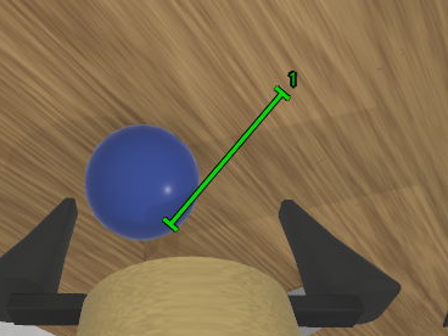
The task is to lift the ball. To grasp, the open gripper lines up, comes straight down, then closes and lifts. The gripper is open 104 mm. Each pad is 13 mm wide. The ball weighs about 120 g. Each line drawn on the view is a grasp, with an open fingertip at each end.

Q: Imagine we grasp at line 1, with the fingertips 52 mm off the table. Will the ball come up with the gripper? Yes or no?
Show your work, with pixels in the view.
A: Open fingertips: [170, 224] and [282, 93]
Way in: a finger hits the ball at [161, 236].
Answer: No
